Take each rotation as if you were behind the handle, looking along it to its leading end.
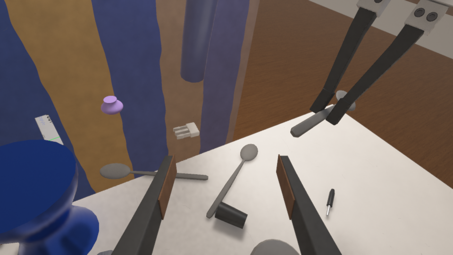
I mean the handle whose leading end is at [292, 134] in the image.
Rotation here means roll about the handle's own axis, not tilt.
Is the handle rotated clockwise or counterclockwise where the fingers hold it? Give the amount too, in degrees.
Counterclockwise, 21 deg
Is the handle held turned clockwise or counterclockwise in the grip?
Counterclockwise
